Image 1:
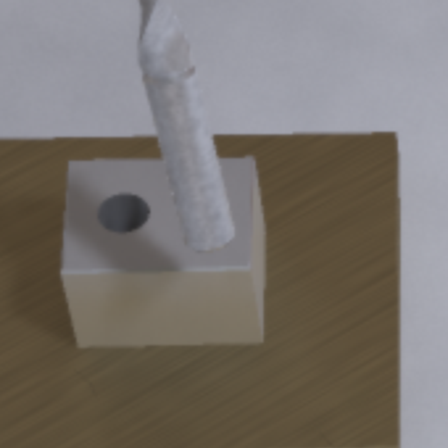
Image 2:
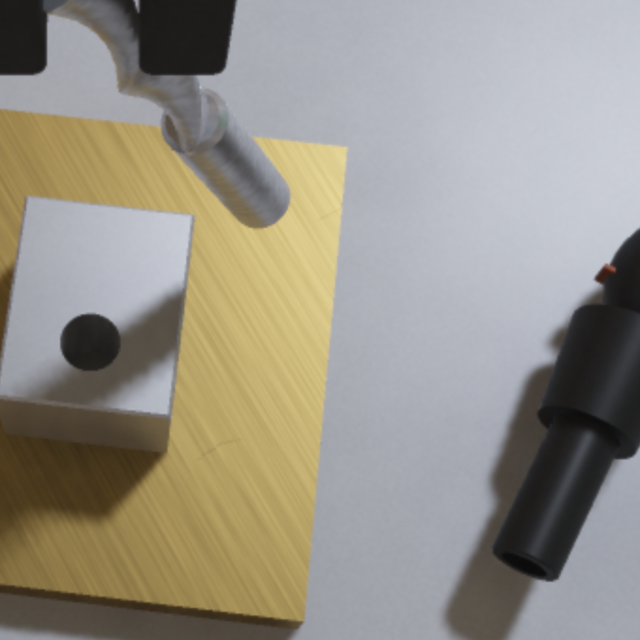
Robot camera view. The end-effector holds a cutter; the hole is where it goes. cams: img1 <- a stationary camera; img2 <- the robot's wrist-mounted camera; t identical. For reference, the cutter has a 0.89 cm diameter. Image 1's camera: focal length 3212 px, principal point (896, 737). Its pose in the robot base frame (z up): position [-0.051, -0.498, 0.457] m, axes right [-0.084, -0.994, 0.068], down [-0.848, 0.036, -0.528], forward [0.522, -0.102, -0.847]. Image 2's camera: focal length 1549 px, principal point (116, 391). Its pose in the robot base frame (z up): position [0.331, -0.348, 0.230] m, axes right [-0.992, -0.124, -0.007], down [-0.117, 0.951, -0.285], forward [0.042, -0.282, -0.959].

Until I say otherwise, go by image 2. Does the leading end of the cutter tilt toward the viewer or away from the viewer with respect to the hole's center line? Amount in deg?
Away, 6°
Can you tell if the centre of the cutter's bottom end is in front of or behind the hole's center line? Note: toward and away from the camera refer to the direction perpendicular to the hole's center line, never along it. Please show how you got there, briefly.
Image 2: leading end at (262, 200), hole at (90, 342)
Image 1: leading end at (210, 241), hole at (123, 213)
Let g be the gap along the axis, d the offset away from image 2's camera, and s the offset to the right in image 2
s ≈ 23.8 mm
In image 2 it looks 18.5 mm out along the axis: 0.32 g + 0.94 d - 0.15 s = 18.5
In image 1 it looks -7.1 mm out along the axis: 0.67 g - 0.11 d - 0.74 s = -7.1
Solving: g = 18.5 mm, d = 17.2 mm
So: Behind
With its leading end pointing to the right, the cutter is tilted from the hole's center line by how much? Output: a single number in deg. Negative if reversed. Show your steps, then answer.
Leading end at (262, 200)
50 mm back along its center line: (148, 66)
If it were straight, that would be at (298, 23)
The difference has a component of 146.3 px to the left
At about 8.78 px/mm, that's 146.3 / 8.78 = 16.7 mm
Its top leans asin(16.7 / 50) = 20° that way, so its leading end points to the right
So: 20
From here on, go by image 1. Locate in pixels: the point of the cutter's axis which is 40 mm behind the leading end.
(158, 31)
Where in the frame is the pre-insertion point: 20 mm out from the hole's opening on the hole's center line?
(108, 137)
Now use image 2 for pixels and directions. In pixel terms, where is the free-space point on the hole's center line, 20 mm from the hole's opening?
(86, 297)
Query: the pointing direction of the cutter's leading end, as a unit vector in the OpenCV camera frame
[0.35, 0.20, 0.92]
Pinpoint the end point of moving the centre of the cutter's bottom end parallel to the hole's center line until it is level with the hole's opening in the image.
(252, 248)
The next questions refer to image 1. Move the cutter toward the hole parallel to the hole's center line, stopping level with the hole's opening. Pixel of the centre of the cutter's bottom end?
(222, 309)
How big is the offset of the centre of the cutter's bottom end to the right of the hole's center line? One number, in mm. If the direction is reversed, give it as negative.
14.0
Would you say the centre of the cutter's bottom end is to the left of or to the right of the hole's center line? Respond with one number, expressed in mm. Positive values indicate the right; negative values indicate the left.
14.0
